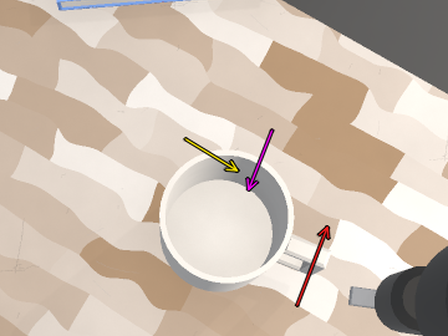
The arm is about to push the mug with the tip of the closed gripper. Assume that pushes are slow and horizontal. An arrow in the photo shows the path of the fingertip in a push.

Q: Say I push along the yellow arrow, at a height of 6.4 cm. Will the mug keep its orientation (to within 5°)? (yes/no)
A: no
